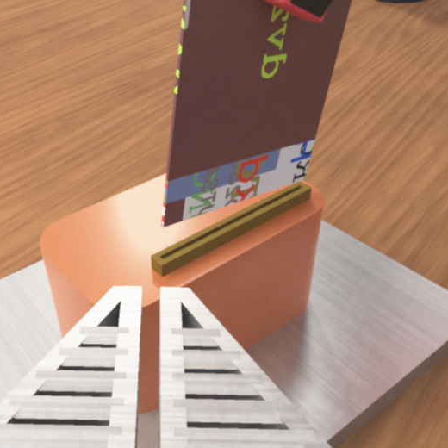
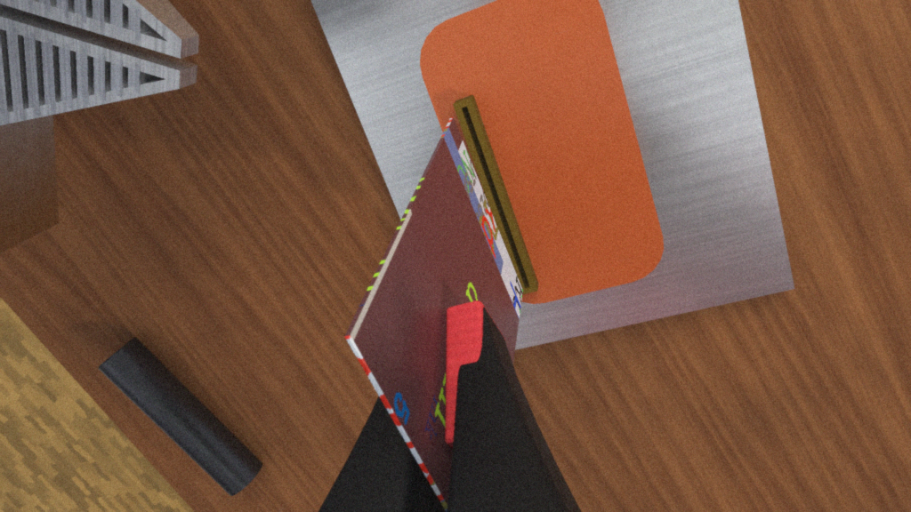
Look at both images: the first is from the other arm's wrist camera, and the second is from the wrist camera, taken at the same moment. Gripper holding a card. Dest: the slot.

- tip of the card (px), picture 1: (239, 201)
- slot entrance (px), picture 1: (236, 219)
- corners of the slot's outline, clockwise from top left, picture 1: (161, 255), (298, 186), (301, 187), (165, 258)
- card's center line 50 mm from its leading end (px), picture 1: (275, 13)
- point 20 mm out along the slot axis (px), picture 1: (239, 158)
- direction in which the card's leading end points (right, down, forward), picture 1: [-0.08, 0.82, 0.57]
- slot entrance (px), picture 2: (497, 201)
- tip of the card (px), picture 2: (489, 209)
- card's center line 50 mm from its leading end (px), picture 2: (459, 325)
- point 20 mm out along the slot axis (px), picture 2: (488, 228)
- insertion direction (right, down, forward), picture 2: [0.17, -0.40, 0.90]
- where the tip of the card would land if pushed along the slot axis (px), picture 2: (492, 201)
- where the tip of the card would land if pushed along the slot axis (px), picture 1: (238, 222)

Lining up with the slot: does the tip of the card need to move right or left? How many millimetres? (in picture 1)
left, 0.4 mm

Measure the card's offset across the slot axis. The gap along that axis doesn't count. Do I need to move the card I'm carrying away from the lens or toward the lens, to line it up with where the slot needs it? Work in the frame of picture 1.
I need to move it away from the lens.

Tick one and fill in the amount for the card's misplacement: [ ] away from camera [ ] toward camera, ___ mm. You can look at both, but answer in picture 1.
Toward camera, 1.3 mm

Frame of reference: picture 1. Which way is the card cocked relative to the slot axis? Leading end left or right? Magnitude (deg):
left, 7 deg

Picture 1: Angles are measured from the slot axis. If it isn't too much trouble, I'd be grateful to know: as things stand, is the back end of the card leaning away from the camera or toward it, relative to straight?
Away

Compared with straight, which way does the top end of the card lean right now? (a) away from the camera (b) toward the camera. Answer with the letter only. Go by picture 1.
a
